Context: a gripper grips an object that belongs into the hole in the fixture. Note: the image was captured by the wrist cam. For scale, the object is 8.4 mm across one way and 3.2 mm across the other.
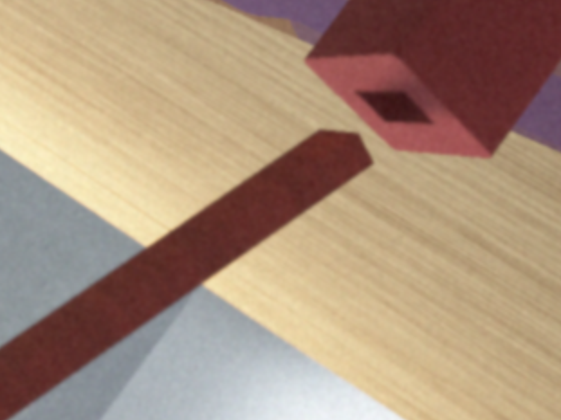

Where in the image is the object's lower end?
(346, 145)
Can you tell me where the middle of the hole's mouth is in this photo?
(393, 107)
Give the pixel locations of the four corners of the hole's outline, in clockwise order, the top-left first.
(353, 91), (403, 90), (436, 124), (384, 122)
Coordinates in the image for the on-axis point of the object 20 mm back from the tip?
(171, 266)
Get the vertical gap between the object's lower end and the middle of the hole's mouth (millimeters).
5
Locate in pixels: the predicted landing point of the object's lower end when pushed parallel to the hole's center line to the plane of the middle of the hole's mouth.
(375, 106)
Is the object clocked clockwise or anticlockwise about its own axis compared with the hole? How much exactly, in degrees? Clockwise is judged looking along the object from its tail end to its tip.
0.0°
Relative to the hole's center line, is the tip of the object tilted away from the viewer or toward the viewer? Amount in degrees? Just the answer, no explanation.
6.3° away
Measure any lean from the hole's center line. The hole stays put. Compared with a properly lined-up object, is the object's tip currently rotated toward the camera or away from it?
The tip is rotated 6.3° away from the camera.
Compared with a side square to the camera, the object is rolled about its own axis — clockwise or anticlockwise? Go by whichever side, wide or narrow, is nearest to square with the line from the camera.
Clockwise
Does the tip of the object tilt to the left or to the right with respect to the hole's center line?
Right
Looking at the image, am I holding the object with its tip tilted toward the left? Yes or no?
No
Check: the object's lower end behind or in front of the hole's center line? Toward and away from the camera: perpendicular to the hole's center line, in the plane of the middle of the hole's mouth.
Behind
